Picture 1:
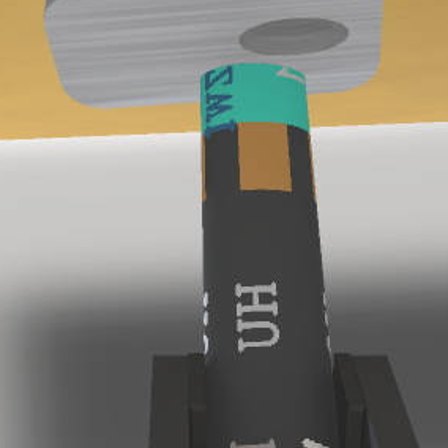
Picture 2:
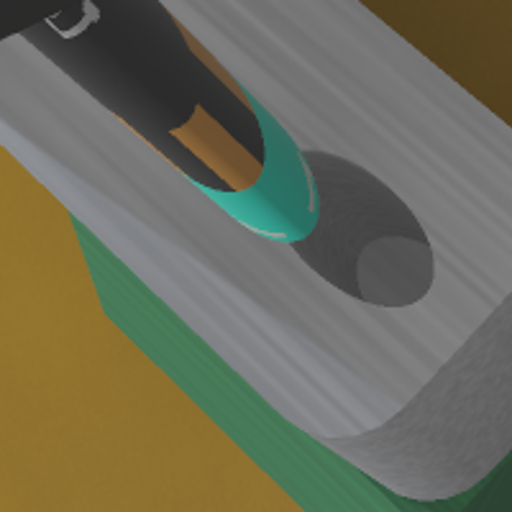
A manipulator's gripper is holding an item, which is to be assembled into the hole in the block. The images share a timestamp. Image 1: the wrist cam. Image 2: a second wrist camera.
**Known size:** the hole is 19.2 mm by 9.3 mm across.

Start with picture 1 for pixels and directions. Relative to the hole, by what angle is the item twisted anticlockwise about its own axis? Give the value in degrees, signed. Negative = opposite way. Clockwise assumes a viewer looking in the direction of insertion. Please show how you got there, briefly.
Across its leading end, its midline runs from [207, 75] to [297, 75]
Matched to the hole, that would run from [207, 78] to [297, 71]
So it's rolled about 6° clockwise
So: -6
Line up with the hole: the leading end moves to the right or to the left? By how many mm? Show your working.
Leading end at [252, 75], hole at [293, 37]
Gap along the axis ≈ 6.6 mm
Pushed straight in, it lands at [251, 47]
Its miss has a component of 43.2 px to the left
Scale that way ≈ 5.73 px/mm
Offset = 43.2 / 5.73 = 7.5 mm
So: 7.5 mm right
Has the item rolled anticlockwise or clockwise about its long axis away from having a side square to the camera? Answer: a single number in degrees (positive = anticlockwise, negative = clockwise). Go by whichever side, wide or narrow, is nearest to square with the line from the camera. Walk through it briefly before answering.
Across its leading end, its midline runs from [207, 75] to [297, 75]
Square to the camera, that would run from [207, 77] to [297, 72]
So it's rolled about 5° clockwise
So: -5
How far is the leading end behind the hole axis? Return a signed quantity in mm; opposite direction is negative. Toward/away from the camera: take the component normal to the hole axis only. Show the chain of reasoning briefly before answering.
Picture 1: leading end at [252, 75], hole at [293, 37]
Picture 2: leading end at [251, 166], hole at [349, 227]
Let g be the gap along the axis, d the offset away from picture 1's camera, and s the offset to the right in picture 1
s ≈ -7.5 mm
In picture 1 it looks 5.8 mm out along the axis: 0.72 g + 0.69 d + 0.02 s = 5.8
In picture 2 it looks 2.0 mm across the axis (down is positive): 1.0 d - 0.04 s = 2.0
Solving: g = 6.6 mm, d = 1.7 mm
So: 1.7
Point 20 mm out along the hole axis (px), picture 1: [301, 126]
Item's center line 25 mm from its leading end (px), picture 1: [258, 193]
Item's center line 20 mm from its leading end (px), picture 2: [157, 78]
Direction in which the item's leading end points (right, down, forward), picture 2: [0.46, 0.10, 0.88]
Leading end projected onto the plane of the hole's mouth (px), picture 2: [278, 191]
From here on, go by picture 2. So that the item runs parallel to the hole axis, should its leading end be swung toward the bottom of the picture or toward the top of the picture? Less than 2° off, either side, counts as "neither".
neither
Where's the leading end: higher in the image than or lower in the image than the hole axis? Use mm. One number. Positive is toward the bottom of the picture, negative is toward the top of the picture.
-4.4
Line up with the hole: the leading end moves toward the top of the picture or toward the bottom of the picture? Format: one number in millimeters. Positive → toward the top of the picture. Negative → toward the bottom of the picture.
-4.4
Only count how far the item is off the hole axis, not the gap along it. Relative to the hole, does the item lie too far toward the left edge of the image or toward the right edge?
It lies too far toward the left edge.
